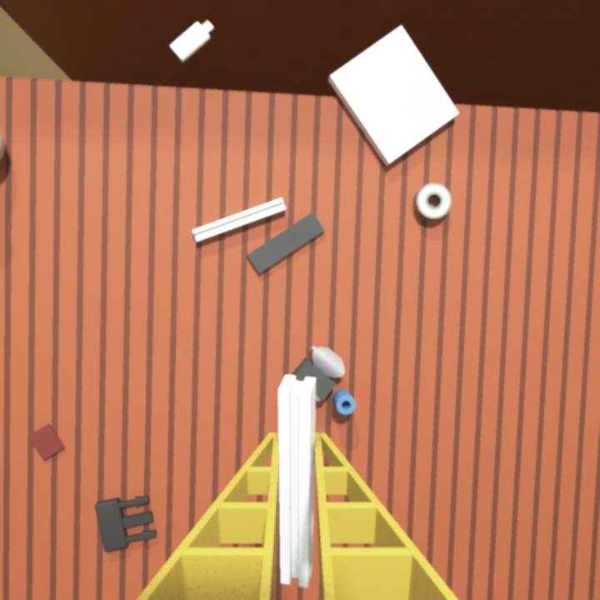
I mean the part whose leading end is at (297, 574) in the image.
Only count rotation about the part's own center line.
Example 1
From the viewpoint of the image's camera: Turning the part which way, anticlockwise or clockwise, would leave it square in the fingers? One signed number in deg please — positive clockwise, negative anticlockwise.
-12
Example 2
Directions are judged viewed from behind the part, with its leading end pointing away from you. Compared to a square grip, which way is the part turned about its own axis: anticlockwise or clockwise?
Clockwise
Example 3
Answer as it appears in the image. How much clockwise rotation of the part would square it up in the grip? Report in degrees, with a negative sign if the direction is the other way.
-12
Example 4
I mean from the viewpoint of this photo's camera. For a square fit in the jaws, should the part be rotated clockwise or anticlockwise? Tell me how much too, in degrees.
12 degrees anticlockwise
